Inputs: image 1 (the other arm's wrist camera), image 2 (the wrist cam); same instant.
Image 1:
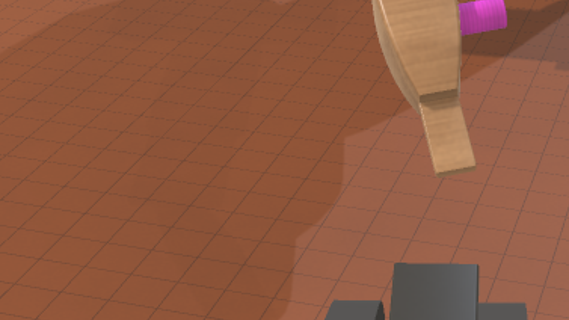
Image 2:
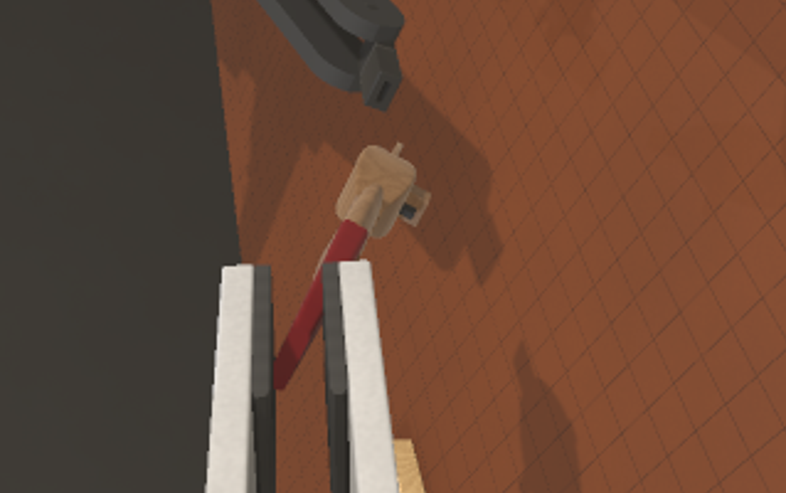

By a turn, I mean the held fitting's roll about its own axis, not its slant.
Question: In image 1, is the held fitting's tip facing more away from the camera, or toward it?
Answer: toward
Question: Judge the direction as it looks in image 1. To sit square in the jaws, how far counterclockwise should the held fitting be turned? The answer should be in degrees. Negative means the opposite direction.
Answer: -28
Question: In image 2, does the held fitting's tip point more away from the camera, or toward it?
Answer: away
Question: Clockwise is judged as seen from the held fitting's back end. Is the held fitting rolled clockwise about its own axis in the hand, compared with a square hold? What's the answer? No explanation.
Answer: yes
